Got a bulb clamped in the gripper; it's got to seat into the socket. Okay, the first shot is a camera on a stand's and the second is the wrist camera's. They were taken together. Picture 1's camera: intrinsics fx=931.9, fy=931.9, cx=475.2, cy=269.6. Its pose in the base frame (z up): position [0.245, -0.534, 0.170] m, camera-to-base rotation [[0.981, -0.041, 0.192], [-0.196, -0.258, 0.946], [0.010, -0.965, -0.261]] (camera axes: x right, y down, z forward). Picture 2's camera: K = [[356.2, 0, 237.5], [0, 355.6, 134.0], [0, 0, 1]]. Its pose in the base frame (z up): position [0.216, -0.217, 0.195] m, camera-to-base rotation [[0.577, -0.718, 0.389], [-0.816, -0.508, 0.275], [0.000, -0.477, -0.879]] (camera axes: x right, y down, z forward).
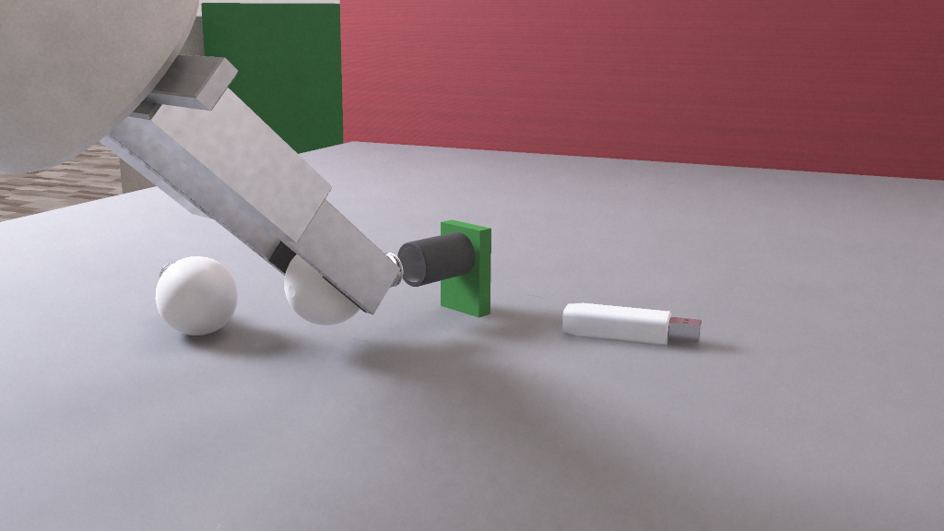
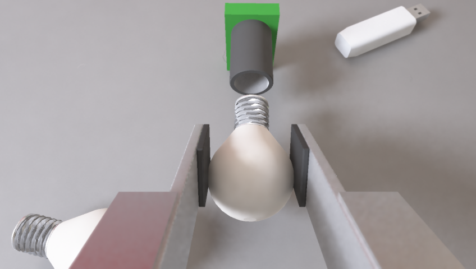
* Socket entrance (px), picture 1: (411, 264)
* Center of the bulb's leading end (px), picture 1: (392, 269)
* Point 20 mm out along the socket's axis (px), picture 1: (373, 273)
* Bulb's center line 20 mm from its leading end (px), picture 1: (352, 278)
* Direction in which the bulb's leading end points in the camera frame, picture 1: [0.71, -0.17, 0.68]
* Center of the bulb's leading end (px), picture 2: (251, 103)
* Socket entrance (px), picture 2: (251, 83)
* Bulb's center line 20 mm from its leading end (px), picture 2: (251, 147)
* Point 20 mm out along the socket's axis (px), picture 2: (251, 124)
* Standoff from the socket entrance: 0.0100 m
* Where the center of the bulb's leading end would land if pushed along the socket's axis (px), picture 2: (251, 83)
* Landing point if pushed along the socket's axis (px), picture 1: (411, 264)
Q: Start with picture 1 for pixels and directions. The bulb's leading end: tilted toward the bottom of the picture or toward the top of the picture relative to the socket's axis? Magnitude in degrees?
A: 1° down
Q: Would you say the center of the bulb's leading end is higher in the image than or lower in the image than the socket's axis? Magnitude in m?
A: 0.0001 m lower
